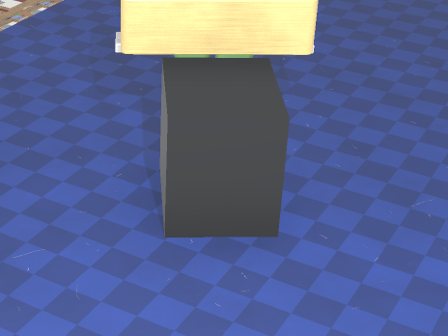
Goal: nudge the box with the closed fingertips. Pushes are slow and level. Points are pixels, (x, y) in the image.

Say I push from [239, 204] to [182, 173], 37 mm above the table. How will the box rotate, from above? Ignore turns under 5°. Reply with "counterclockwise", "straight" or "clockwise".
clockwise
